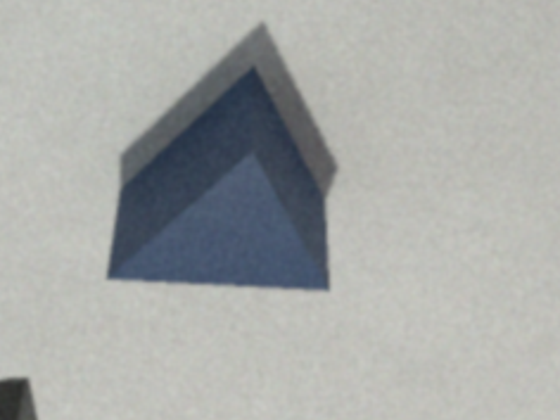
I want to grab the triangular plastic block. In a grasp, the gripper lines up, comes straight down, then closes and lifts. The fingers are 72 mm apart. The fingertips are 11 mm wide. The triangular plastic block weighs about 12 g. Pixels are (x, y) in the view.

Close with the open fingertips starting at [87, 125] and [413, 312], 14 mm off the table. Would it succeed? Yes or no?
Yes
